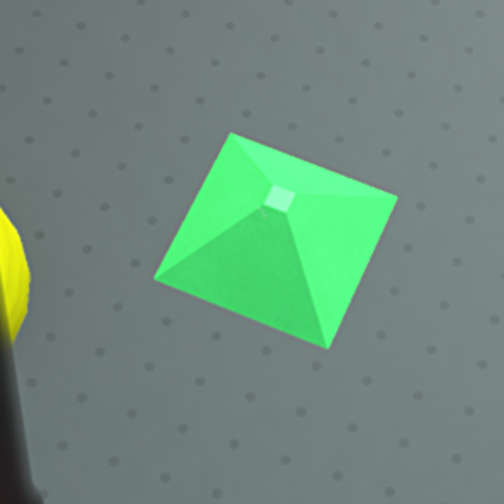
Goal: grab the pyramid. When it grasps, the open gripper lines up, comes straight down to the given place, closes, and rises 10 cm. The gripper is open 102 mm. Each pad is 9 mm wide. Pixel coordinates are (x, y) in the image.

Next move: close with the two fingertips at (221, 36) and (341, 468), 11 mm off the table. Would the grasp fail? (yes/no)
yes
